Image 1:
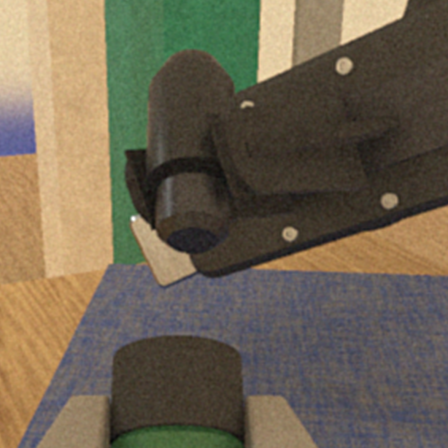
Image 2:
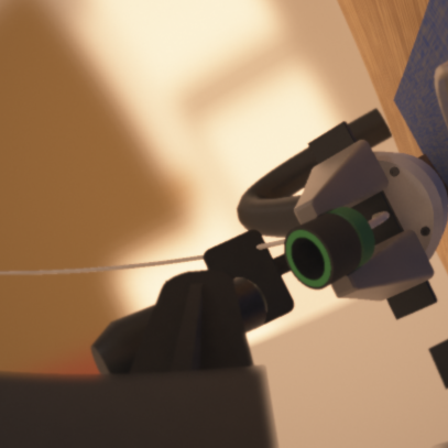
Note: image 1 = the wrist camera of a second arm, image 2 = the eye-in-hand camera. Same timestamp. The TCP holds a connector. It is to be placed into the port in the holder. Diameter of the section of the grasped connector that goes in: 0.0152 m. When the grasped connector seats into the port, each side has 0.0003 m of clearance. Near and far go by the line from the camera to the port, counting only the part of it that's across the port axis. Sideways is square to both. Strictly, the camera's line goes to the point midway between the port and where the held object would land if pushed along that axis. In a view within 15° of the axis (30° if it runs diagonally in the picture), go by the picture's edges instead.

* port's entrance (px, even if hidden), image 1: (177, 361)
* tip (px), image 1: (192, 241)
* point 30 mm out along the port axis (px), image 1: (177, 220)
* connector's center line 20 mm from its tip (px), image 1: (192, 163)
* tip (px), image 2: (254, 298)
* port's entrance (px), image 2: (307, 258)
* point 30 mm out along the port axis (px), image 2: (237, 294)
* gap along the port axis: 29.5 mm
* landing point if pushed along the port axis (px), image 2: (324, 261)
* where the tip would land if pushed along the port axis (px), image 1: (193, 376)
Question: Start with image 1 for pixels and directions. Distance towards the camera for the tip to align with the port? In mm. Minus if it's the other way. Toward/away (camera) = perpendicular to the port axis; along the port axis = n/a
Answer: 7.1
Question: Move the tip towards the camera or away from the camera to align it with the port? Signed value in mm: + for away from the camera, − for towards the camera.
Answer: -7.1
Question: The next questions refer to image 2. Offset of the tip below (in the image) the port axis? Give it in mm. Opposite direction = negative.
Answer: 3.4
